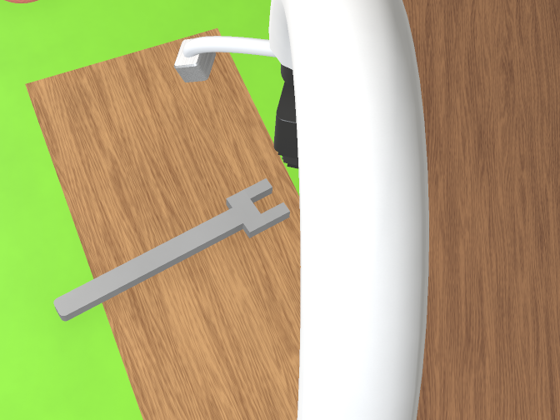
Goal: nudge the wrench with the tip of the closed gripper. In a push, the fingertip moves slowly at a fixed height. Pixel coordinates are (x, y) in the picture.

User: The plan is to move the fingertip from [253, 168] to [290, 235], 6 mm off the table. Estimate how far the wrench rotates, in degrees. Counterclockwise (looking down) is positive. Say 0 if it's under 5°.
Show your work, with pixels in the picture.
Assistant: In the picture, it goes mostly down.
The center of mass is at [181, 247].
The push's line passes right of the center of mass.
Pushing down, right of the center of mass, turns it clockwise.
Answer: -27
